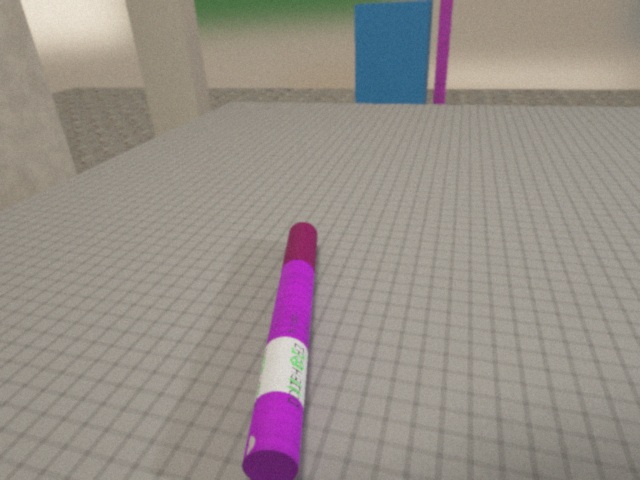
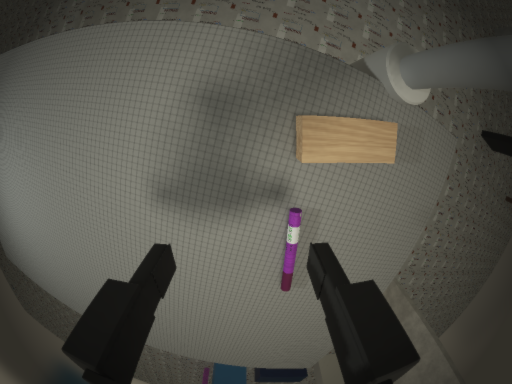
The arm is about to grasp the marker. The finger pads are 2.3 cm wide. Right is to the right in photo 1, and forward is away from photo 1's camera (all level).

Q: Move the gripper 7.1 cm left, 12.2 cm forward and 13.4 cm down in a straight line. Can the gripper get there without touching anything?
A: No
